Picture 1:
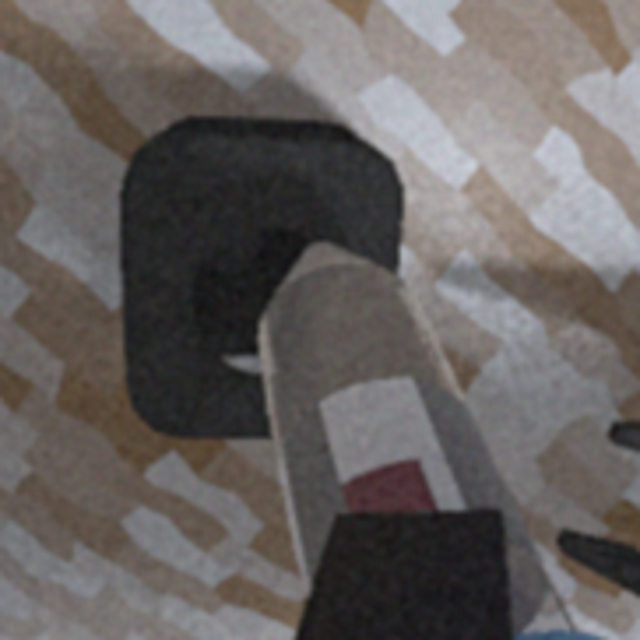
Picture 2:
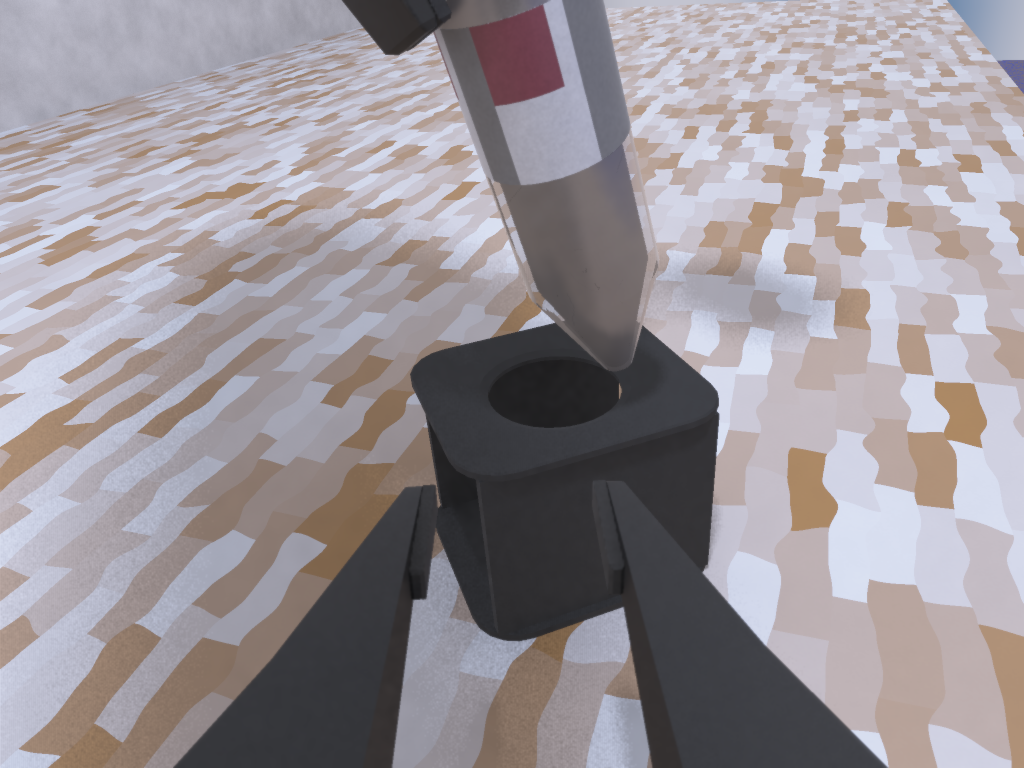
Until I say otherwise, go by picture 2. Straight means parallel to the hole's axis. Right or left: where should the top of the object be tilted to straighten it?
right
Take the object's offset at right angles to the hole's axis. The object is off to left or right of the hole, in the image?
Right
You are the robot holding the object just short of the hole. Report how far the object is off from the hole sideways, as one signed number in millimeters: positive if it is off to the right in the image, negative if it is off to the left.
+13.8 mm
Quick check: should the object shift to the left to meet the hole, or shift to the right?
It should shift to the left.
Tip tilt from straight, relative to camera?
10.2° away from the camera.
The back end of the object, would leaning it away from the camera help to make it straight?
Yes
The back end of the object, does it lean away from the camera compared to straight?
No
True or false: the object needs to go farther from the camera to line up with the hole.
True
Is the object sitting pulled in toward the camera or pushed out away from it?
Pulled in toward the camera, 3.5 mm.
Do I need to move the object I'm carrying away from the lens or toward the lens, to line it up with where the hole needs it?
I need to move it away from the lens.
